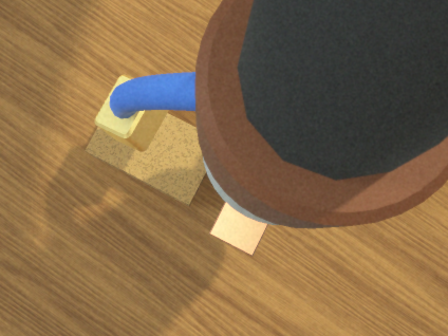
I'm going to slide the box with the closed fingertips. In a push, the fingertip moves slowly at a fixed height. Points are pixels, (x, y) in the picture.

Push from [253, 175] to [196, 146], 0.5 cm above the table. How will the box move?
It slides, and turns counterclockwise by about 5° (seen from above).
